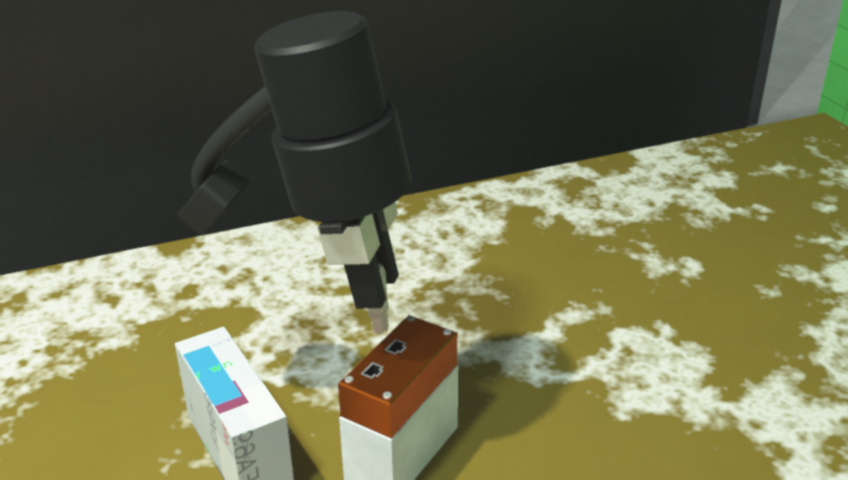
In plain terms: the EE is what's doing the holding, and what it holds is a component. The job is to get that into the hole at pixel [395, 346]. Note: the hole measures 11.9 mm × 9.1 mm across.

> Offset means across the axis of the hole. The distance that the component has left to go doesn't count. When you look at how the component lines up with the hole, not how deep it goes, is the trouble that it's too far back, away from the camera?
Yes
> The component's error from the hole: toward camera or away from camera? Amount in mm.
Away from camera, 7.6 mm.
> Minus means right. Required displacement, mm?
-10.1 mm
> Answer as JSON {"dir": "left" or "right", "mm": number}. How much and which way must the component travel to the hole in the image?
{"dir": "right", "mm": 10.1}
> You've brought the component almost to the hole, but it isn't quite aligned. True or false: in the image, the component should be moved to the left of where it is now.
False
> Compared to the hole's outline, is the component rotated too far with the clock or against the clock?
against
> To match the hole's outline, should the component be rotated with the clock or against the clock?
with
